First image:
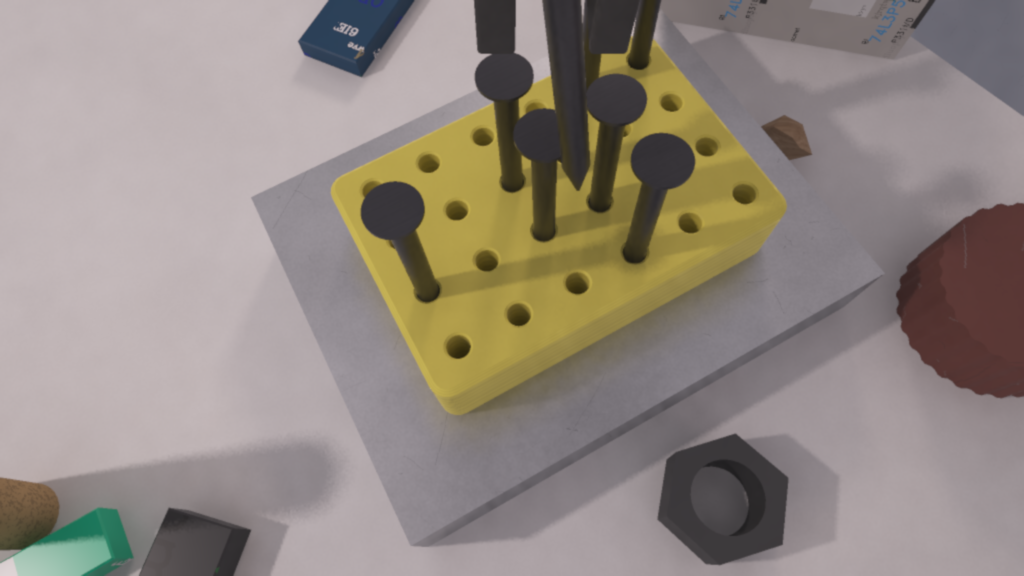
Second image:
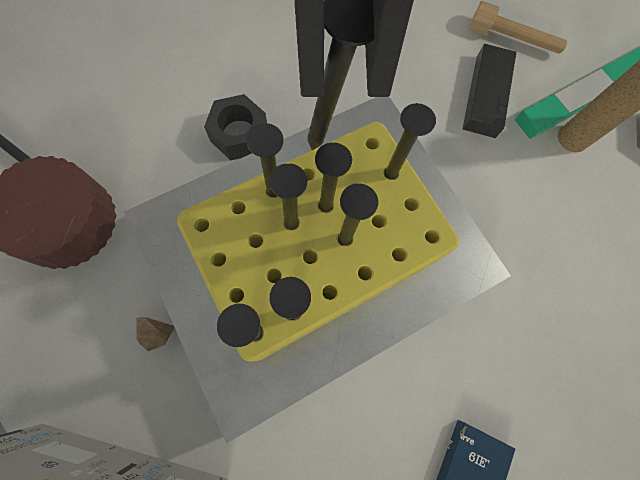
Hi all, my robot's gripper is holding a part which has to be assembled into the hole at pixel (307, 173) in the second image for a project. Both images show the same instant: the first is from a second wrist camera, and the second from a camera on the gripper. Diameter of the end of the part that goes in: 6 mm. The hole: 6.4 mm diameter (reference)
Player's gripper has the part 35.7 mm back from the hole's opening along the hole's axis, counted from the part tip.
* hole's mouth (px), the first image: (577, 282)
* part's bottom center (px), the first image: (578, 189)
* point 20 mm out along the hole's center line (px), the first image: (581, 249)
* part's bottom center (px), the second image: (312, 149)
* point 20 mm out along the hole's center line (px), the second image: (308, 152)
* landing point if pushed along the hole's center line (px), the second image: (310, 188)
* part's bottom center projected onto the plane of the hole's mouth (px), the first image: (571, 257)
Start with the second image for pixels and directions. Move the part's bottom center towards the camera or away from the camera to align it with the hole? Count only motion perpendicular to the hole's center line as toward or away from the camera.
away
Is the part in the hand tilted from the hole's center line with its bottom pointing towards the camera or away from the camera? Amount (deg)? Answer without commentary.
5.1° away
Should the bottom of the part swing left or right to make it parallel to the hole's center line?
right
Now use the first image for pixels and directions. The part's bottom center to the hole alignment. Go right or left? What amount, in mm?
2.3 mm right
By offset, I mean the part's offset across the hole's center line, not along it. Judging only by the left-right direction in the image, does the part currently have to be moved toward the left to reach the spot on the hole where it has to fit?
No
